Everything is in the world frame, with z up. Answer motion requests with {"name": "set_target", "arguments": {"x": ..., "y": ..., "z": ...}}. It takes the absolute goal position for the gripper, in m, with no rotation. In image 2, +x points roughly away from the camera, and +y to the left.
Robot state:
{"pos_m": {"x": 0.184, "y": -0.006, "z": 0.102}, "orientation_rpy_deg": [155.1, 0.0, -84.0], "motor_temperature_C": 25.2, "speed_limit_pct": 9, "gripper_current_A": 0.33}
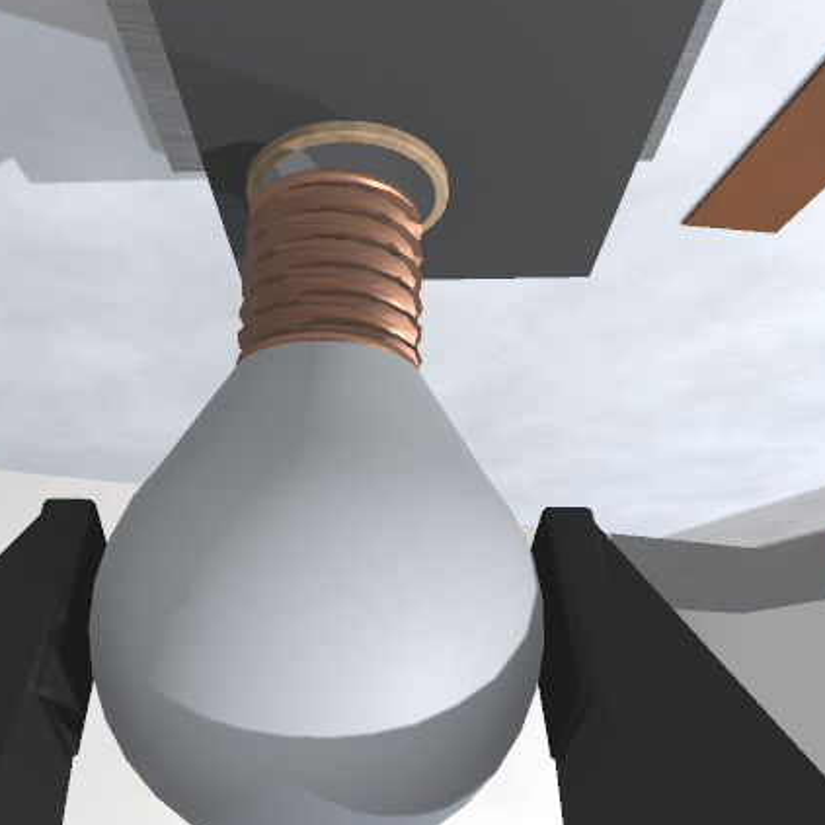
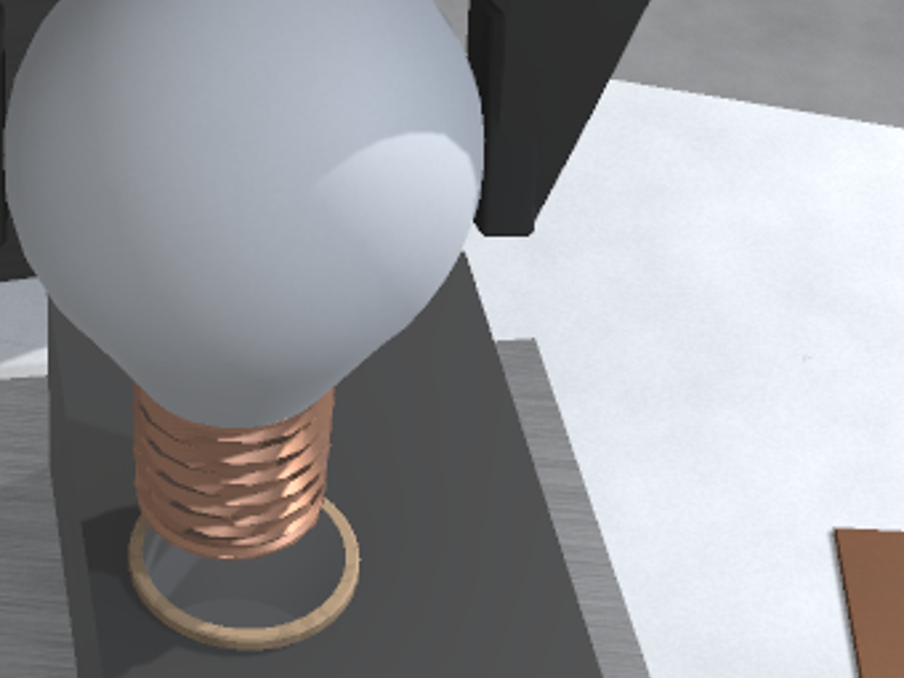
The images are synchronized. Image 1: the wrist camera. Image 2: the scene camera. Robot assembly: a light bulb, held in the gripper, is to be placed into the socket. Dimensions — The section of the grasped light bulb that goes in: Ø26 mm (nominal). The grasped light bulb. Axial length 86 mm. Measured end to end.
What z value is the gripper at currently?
0.102 m

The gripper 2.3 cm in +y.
{"name": "set_target", "arguments": {"x": 0.184, "y": 0.017, "z": 0.102}}
